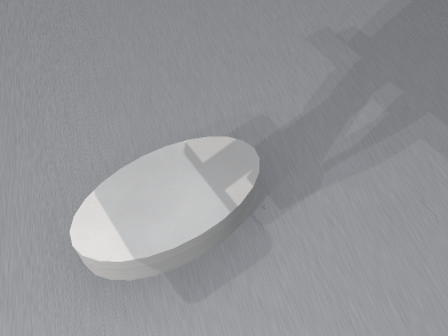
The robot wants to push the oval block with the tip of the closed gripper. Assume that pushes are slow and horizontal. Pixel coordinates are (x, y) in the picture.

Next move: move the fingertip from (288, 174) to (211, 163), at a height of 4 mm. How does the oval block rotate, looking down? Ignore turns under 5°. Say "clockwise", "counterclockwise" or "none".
counterclockwise
